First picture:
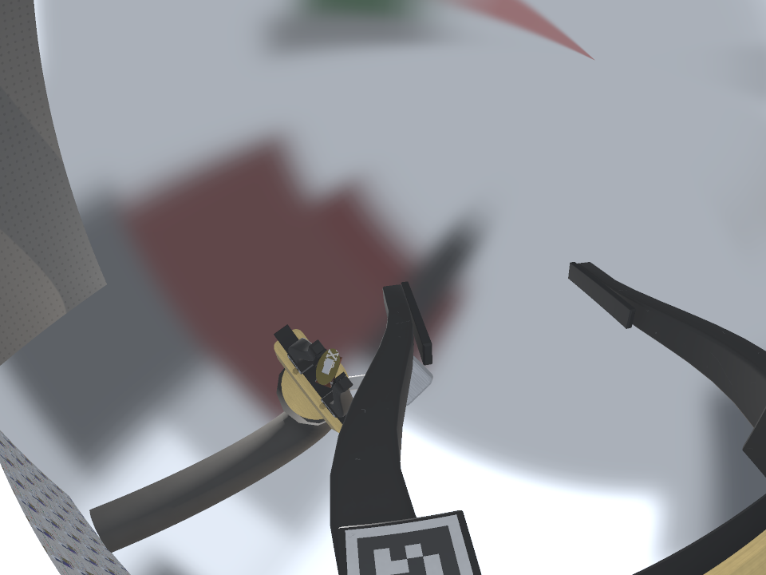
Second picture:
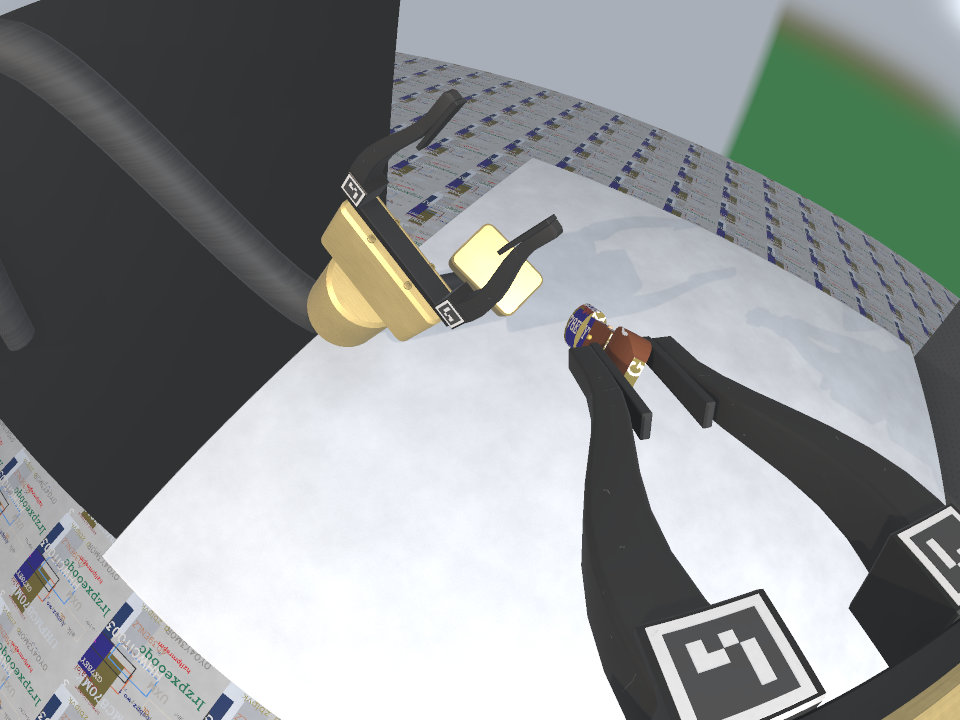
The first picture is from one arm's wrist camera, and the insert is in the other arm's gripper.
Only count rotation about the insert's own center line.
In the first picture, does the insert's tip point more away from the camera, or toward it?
toward
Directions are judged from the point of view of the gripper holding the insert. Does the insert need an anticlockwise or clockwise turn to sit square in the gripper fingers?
anticlockwise
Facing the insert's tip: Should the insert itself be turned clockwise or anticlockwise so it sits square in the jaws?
clockwise
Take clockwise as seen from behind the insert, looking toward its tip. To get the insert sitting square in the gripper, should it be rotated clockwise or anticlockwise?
anticlockwise
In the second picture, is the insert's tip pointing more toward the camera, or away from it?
away
